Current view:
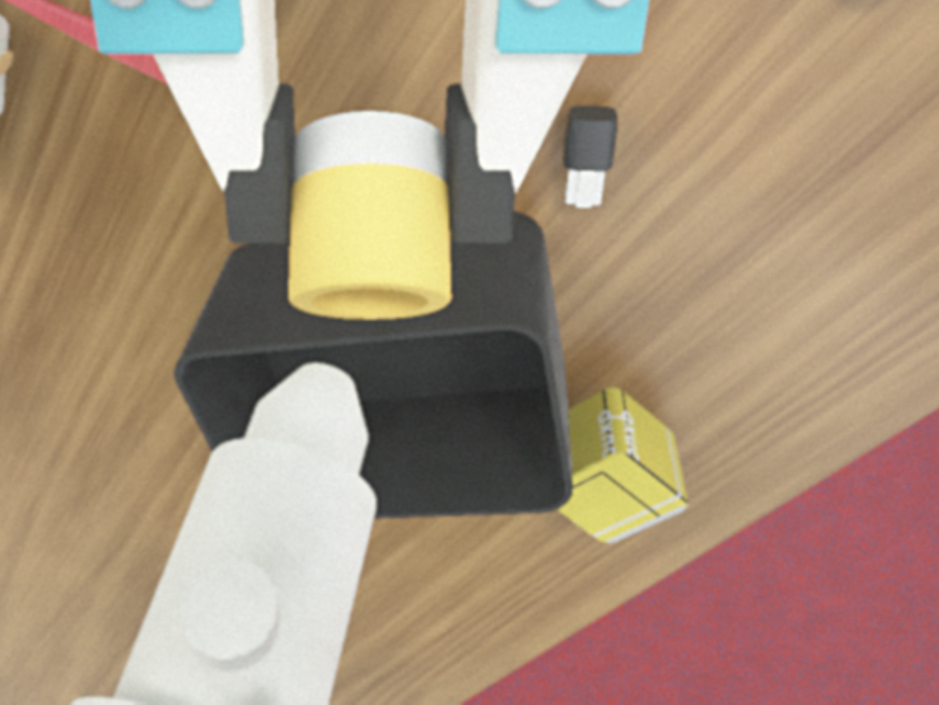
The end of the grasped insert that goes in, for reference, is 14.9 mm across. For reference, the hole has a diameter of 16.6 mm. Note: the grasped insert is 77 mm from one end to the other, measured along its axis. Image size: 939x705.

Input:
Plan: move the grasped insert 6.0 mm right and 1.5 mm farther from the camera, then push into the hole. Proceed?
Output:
No. Tilt the grasped insert's rear end 14° right and 26° farther from the camera, pivoting on its tip. Then make that move, and slide it straight in.
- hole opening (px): [369, 302]
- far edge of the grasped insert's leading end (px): [322, 396]
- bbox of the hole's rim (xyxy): [311, 288, 428, 314]
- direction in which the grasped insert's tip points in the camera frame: [0.23, -0.72, 0.66]
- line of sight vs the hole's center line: 77°
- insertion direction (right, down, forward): [0.00, -0.96, 0.28]
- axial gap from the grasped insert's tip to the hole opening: 11.4 mm
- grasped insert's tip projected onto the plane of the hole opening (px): [326, 299]
